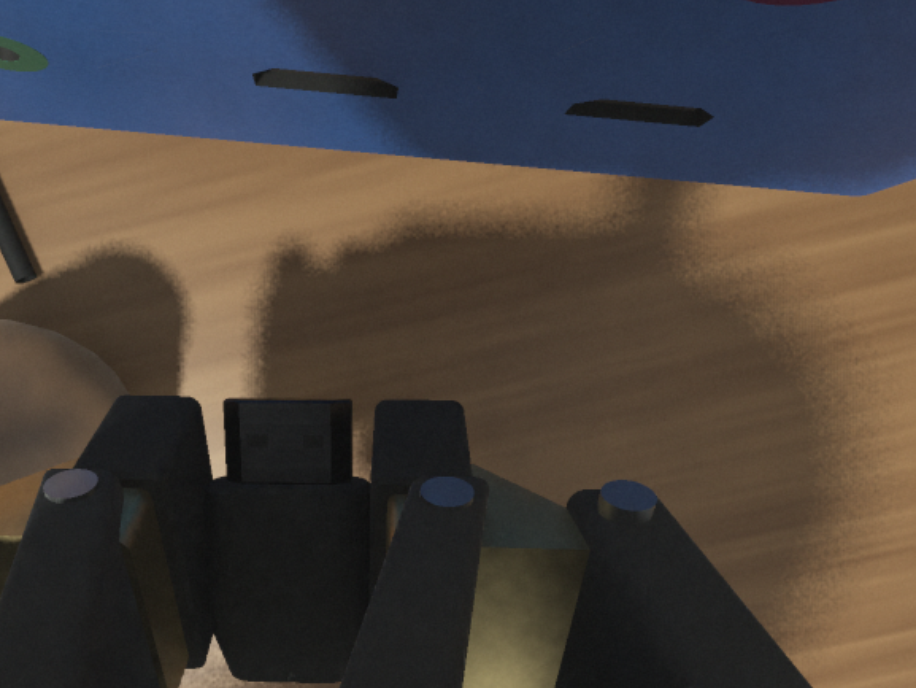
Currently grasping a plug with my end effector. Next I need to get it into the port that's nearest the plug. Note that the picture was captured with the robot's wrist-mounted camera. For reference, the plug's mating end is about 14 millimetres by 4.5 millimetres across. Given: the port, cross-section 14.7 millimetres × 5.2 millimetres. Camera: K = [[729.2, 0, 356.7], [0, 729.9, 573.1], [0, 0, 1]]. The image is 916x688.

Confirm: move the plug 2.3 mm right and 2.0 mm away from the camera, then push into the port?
Not yet. Tilt the plug's back end 4.0° left, pivoting on its tip. Turn it 3.9° clockwise, as seen from its back end. Then make that move, and push it straight in.
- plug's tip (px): (287, 399)
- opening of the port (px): (325, 83)
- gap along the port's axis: 31.1 mm
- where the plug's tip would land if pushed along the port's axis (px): (302, 72)
